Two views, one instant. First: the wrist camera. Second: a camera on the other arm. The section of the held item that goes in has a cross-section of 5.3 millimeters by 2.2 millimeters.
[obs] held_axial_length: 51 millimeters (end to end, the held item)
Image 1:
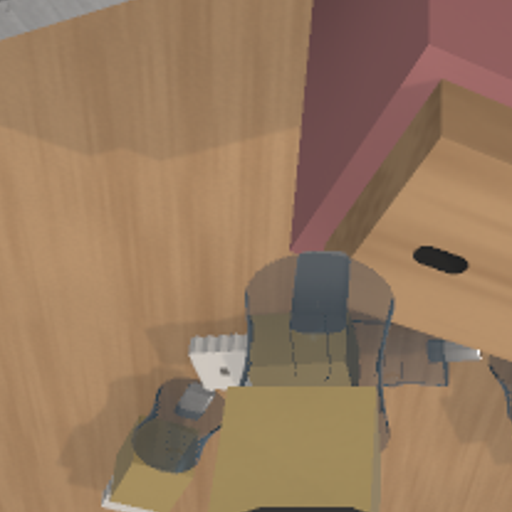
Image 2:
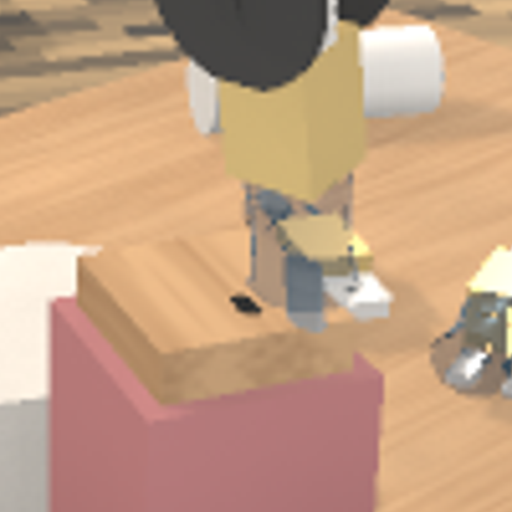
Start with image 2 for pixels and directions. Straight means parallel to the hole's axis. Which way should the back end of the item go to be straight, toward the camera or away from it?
Away from the camera, by 8°.
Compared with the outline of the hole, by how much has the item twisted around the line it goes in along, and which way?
Anticlockwise, 28°.
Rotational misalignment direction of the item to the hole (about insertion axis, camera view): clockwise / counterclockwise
counterclockwise
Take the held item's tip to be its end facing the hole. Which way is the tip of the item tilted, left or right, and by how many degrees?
Right, 6 degrees
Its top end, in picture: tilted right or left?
left
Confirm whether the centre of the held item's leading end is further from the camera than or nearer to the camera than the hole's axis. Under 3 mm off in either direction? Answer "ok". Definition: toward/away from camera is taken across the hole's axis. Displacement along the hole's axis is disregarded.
nearer
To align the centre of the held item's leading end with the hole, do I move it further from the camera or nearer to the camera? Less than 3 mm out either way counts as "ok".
further
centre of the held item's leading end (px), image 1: [323, 259]
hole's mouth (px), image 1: [440, 260]
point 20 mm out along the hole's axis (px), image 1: [438, 427]
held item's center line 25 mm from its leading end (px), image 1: [305, 451]
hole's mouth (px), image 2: [246, 305]
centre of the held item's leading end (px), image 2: [307, 324]
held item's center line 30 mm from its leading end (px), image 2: [292, 113]
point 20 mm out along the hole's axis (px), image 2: [252, 162]
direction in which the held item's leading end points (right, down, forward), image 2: [0.11, 0.84, 0.52]
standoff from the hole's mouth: 2 mm
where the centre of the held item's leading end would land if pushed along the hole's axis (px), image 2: [306, 341]
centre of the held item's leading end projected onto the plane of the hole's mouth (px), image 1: [325, 241]
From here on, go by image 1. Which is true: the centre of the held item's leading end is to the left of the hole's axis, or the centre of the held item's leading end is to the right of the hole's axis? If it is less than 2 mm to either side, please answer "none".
left
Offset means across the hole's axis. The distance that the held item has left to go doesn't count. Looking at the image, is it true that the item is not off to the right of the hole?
Yes
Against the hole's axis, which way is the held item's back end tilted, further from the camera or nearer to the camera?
nearer
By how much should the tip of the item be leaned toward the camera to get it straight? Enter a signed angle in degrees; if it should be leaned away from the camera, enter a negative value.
10°
